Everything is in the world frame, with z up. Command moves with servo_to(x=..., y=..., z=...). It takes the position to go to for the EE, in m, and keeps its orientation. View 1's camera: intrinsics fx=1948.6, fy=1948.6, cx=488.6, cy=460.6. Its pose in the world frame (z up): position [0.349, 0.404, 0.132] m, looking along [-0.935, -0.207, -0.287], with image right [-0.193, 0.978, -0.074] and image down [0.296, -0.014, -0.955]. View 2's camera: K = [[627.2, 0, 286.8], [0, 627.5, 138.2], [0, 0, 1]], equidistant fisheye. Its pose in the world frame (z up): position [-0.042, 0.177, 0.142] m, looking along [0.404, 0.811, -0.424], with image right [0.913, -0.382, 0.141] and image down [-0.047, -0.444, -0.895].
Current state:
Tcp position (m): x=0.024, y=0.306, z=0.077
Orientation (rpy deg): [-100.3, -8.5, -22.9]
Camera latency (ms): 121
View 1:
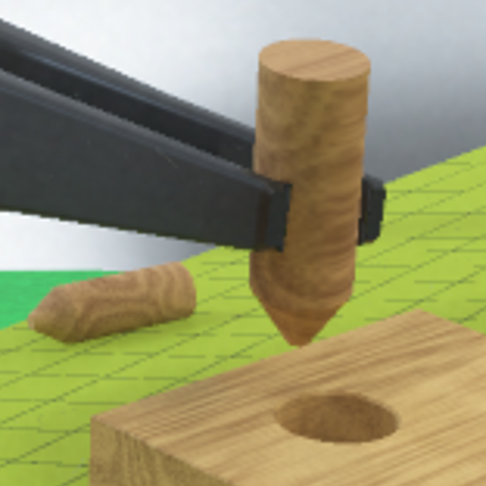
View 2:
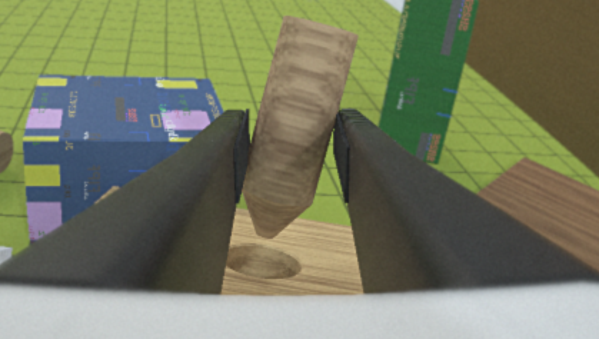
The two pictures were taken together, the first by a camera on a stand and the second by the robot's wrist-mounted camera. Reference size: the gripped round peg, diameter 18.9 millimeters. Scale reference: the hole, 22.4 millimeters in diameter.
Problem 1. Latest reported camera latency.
121 ms

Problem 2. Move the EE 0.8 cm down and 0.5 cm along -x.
servo_to(x=0.019, y=0.306, z=0.069)
